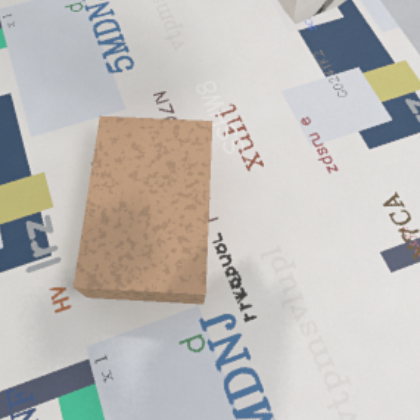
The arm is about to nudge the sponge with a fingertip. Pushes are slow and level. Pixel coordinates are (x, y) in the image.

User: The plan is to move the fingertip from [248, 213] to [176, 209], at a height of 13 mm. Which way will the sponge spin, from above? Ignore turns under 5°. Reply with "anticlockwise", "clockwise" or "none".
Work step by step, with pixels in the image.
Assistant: In the image, it goes mostly left.
The center of mass is at [150, 208].
The push's line passes through the center of mass.
Pushing left, through the center of mass, slides it with almost no turn.
Answer: none
